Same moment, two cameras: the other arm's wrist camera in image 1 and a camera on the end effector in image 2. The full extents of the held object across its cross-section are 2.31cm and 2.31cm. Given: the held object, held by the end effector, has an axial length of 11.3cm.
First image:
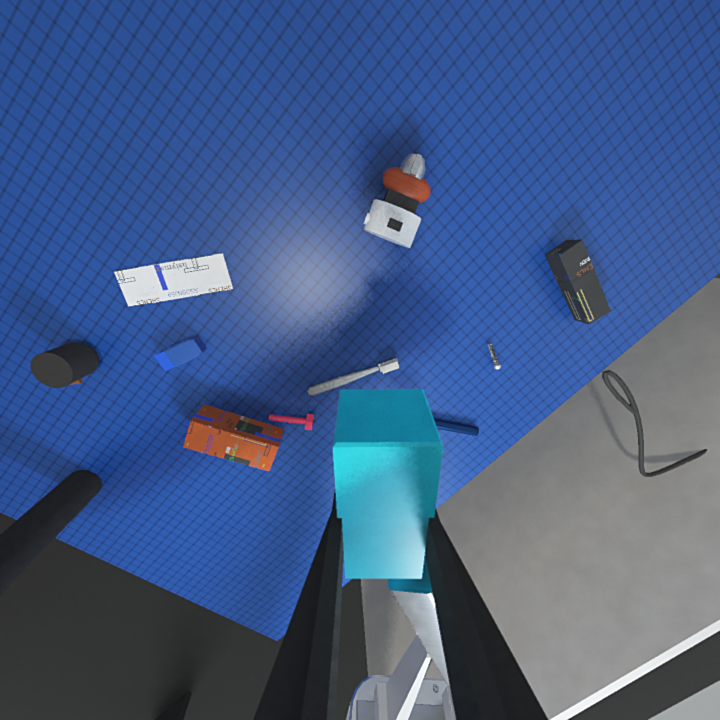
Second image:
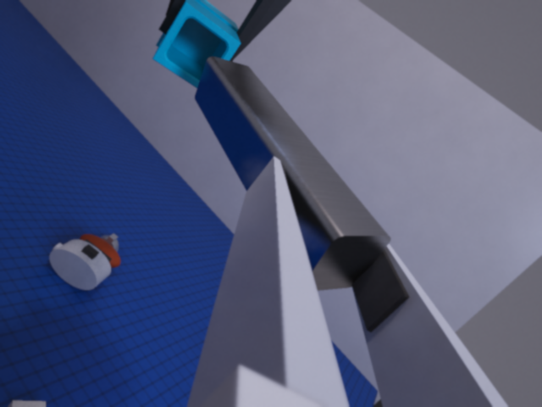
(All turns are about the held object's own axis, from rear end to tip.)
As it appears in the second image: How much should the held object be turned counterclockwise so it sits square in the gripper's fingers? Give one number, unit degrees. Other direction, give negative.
-15
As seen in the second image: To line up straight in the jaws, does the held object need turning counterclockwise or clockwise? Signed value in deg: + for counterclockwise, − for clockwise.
-15
